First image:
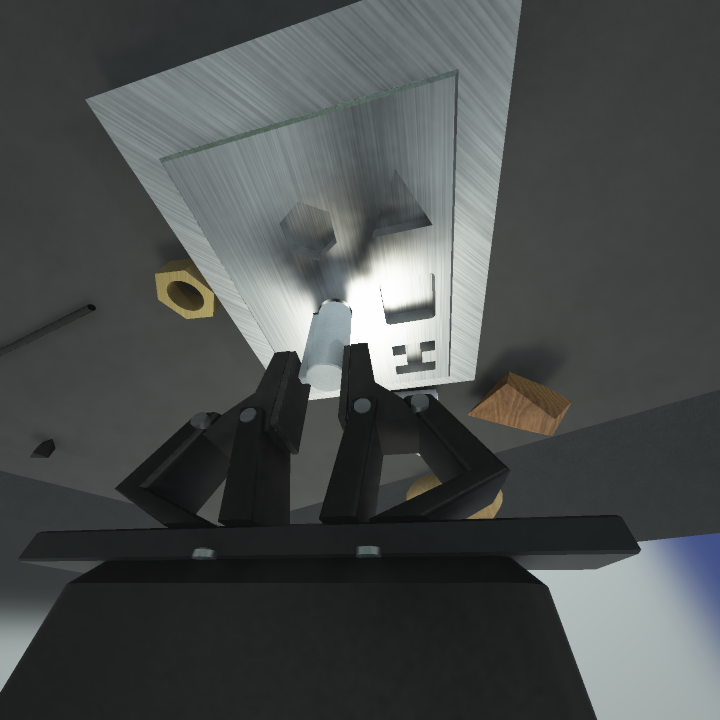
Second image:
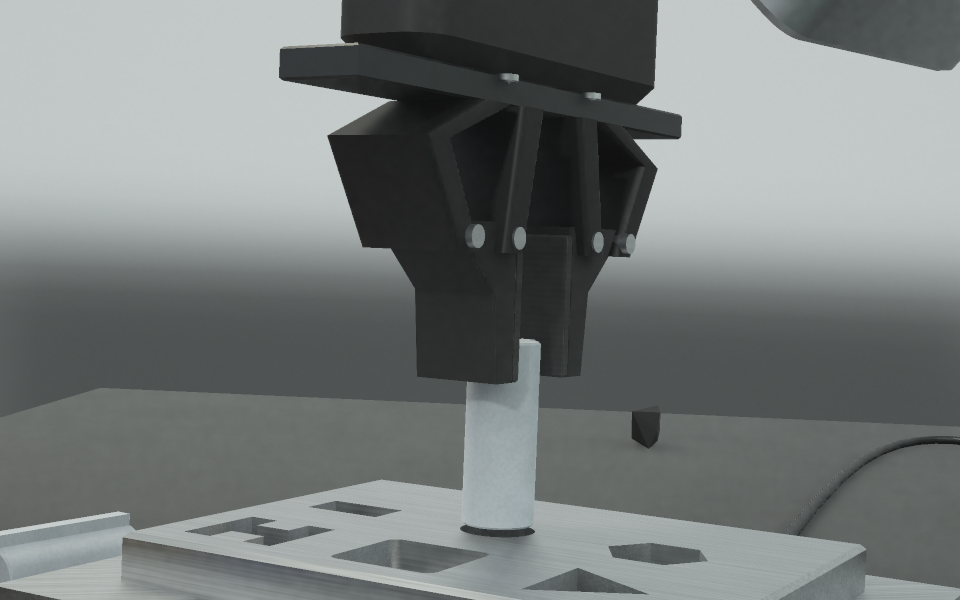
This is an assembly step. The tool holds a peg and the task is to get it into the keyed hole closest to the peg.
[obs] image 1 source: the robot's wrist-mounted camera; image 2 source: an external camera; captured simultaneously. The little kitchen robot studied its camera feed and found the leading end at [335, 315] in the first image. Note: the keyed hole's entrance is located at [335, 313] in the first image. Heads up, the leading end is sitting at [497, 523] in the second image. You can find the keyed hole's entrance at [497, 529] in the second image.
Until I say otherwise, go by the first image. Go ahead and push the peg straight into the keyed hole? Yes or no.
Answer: No. Roll the peg 3° counterclockwise, as seen from its rear end. Then slide it straight in.
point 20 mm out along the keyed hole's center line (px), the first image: [331, 341]
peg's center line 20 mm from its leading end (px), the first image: [331, 344]
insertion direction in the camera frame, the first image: [0.02, -0.70, 0.71]
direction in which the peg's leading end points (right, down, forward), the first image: [0.02, -0.70, 0.71]
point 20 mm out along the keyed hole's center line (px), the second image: [501, 435]
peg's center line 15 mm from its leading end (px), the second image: [500, 452]
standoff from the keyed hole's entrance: 1.3 mm
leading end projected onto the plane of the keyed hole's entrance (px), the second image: [497, 529]
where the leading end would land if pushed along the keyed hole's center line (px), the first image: [335, 313]
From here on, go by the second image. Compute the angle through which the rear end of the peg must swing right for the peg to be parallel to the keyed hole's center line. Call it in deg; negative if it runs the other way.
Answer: 0
